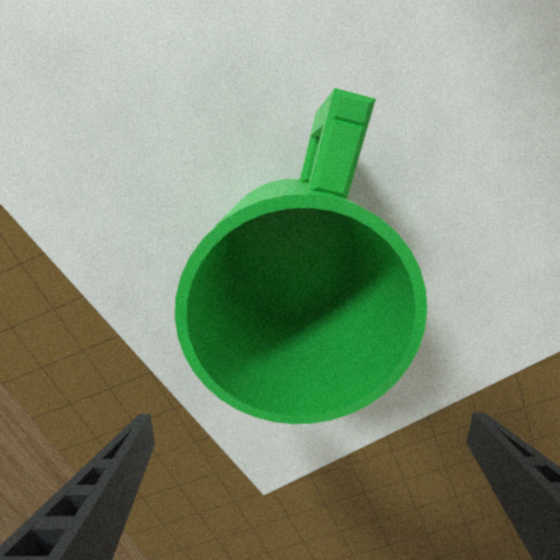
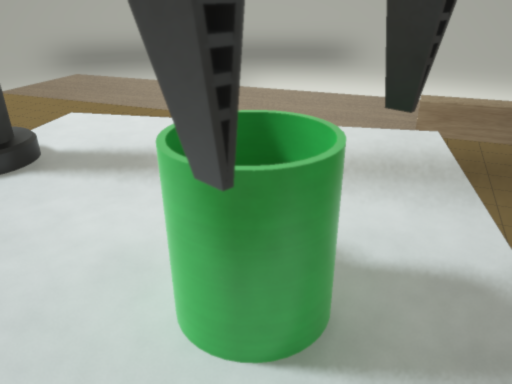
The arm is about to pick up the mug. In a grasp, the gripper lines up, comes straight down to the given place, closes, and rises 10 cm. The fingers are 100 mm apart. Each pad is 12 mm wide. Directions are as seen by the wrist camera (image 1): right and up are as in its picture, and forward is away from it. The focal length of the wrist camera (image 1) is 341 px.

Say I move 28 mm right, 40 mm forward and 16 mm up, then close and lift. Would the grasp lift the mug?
No.

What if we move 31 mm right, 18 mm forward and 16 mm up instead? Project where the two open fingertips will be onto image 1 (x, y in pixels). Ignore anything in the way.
[255, 365] and [527, 363]

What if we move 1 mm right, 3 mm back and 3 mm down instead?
[152, 442] and [477, 441]
